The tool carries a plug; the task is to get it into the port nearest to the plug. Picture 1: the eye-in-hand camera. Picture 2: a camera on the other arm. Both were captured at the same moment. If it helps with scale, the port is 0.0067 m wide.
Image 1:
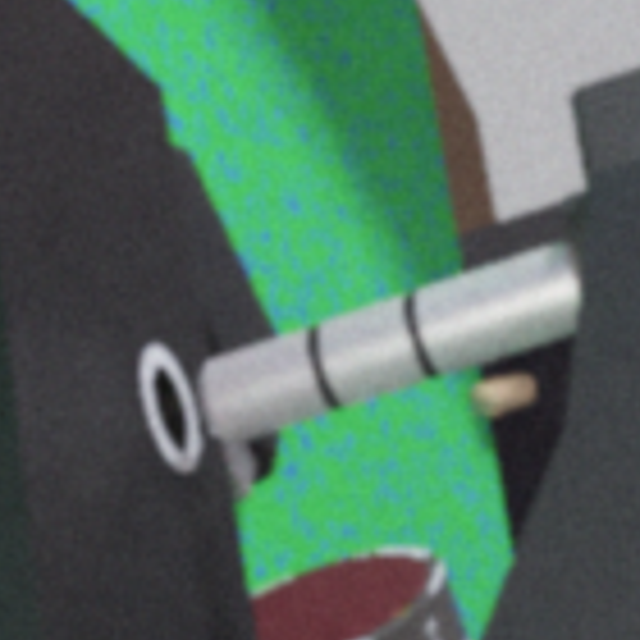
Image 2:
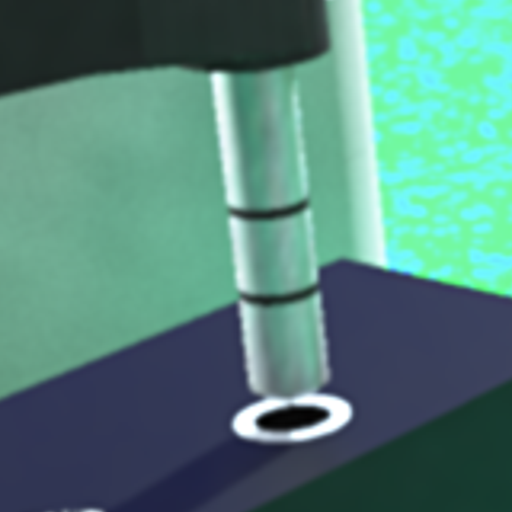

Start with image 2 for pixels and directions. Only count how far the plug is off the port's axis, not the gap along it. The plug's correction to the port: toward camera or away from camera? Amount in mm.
Away from camera, 0.9 mm.
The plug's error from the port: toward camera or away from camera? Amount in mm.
Toward camera, 0.9 mm.
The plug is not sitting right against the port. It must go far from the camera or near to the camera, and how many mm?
Far from the camera, by 0.9 mm.
